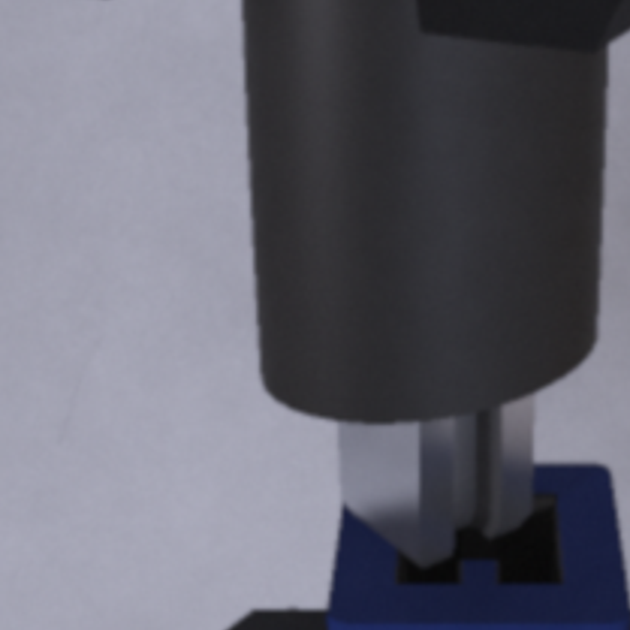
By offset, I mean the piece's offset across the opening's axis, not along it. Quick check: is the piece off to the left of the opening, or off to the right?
It's off to the left.
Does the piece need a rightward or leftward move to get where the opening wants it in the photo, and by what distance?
Rightward, 1.5 mm
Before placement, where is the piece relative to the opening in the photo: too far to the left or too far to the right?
It's too far to the left.
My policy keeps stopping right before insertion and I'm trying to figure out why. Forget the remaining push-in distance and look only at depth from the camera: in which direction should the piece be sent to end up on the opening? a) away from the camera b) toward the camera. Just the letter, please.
b
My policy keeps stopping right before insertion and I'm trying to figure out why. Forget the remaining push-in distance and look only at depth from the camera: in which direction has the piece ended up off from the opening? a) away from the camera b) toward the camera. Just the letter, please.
a
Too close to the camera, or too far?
Too far.
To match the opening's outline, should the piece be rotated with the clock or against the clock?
with
